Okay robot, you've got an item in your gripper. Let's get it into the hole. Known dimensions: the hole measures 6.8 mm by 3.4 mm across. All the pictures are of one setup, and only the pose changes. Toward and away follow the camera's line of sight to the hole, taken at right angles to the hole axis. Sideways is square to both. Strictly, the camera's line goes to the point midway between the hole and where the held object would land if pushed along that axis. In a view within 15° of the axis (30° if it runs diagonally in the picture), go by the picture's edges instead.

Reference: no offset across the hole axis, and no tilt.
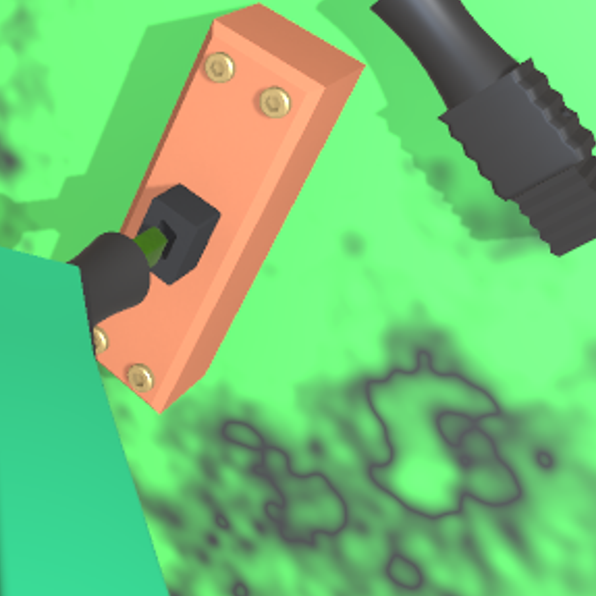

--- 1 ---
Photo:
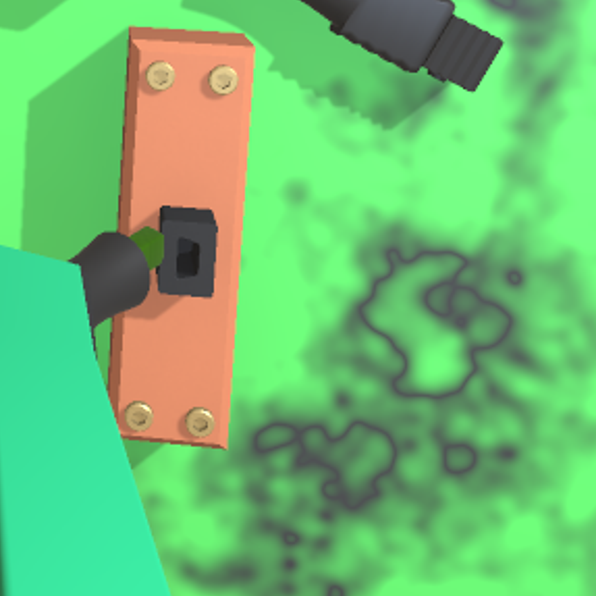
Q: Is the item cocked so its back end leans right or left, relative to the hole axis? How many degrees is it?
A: Left, 33°
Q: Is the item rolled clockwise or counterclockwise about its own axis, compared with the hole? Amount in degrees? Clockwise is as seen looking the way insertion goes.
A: 0°
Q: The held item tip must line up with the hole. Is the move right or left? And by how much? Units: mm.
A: Right, 4.3 mm

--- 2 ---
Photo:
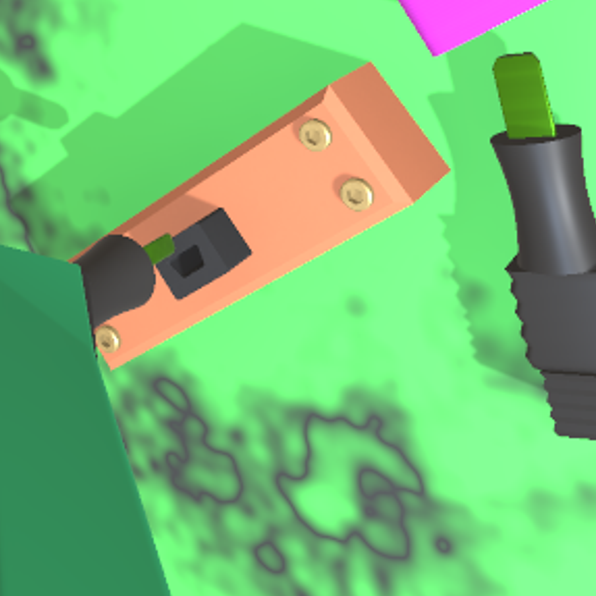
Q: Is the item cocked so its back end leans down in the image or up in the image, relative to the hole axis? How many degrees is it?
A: Up, 1°
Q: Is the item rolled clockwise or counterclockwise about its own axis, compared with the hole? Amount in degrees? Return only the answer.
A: Clockwise, 2°
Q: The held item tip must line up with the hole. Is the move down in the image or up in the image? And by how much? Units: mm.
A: Down, 4.0 mm

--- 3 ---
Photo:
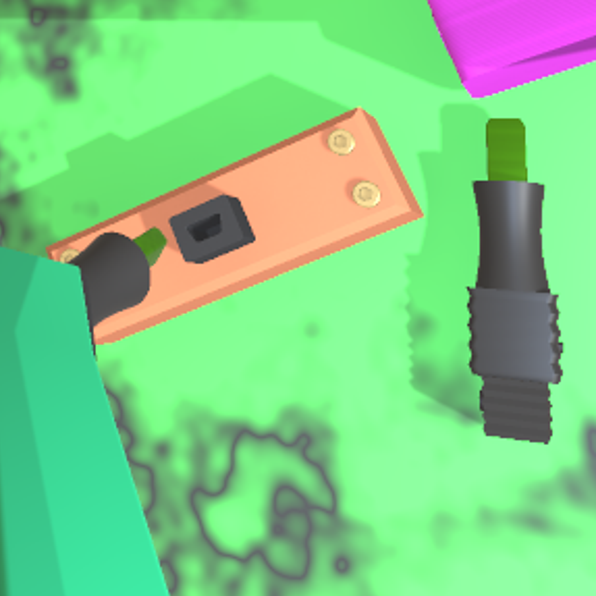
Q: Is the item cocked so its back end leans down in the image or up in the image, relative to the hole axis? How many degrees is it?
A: Down, 23°
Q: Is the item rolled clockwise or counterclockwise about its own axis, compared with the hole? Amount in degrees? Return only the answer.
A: Counterclockwise, 29°
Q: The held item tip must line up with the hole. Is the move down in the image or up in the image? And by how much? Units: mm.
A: Up, 3.9 mm

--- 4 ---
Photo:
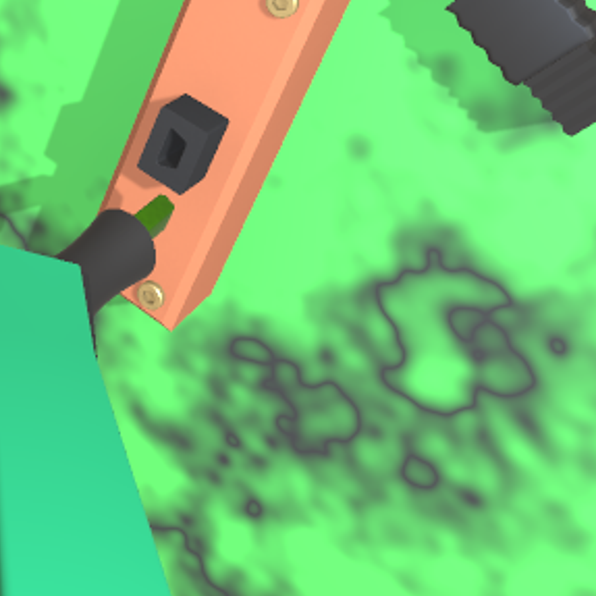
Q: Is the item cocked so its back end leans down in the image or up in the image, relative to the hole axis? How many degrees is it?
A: Down, 2°
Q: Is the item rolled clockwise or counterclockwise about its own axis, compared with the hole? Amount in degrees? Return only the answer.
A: Clockwise, 4°
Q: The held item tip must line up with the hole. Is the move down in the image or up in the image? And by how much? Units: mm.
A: Up, 6.9 mm

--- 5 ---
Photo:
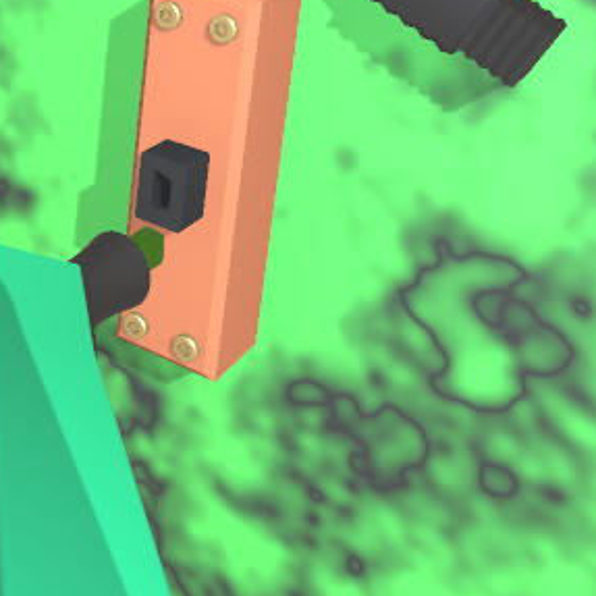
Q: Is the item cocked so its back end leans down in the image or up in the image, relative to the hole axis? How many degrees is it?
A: Up, 1°
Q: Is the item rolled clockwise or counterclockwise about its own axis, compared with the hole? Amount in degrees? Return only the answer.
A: Counterclockwise, 7°
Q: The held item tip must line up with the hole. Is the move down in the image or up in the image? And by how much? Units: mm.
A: Up, 6.7 mm

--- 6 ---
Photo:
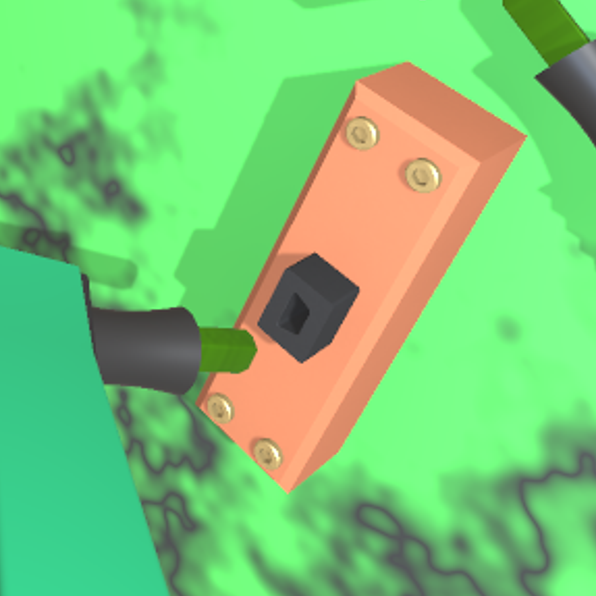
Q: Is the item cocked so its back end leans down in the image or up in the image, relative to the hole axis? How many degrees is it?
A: Up, 27°
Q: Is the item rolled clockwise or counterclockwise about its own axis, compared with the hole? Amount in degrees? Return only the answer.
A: Counterclockwise, 4°
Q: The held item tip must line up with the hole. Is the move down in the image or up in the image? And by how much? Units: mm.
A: Up, 1.1 mm

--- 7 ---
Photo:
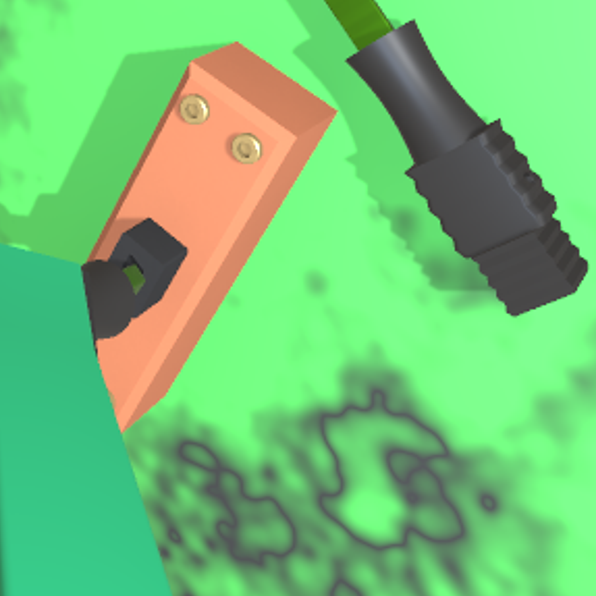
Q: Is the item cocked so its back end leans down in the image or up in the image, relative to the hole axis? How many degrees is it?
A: Up, 5°
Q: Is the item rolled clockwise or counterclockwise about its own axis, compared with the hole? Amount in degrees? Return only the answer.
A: Clockwise, 3°
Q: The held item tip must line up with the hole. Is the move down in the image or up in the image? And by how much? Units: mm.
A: Up, 1.4 mm
